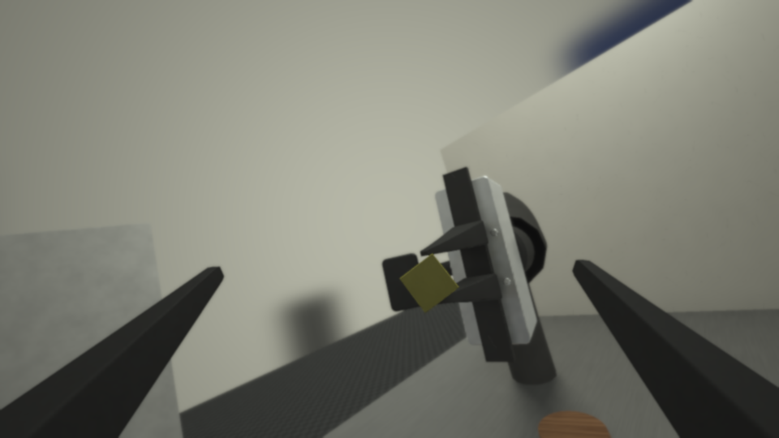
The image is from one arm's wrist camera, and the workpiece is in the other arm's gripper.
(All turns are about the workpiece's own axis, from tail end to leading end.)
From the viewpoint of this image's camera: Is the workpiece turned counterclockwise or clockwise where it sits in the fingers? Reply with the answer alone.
counterclockwise
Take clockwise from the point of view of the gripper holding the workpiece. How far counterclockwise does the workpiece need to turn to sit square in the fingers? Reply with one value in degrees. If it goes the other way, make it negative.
26
